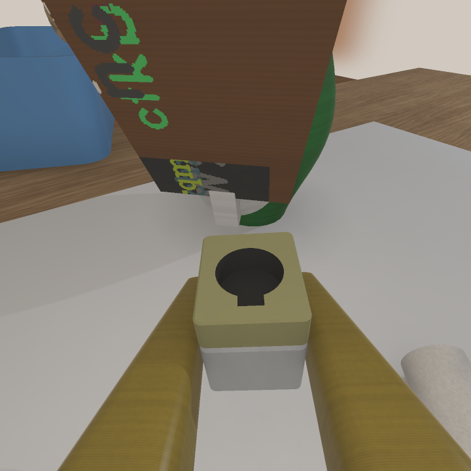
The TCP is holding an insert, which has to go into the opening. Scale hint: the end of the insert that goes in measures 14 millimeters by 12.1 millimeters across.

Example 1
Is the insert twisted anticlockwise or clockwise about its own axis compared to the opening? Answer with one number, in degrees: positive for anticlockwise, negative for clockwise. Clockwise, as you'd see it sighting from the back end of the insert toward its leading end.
-11.6
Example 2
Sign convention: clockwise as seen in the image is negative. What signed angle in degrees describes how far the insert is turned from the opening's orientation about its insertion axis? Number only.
-11.6
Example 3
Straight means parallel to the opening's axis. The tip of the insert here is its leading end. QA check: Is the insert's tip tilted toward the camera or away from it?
The tip is tilted 18.8° away from the camera.
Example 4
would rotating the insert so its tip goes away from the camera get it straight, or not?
no
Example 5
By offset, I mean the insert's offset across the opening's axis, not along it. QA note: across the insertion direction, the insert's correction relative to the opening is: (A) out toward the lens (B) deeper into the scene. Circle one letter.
B
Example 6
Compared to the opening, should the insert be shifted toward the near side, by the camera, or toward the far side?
Toward the far side, 2.1 mm.
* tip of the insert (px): x=237, y=185
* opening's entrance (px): x=249, y=270
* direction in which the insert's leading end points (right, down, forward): [0.08, 0.53, 0.84]
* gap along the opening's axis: 2.06 cm
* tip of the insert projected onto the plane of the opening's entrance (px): x=243, y=278
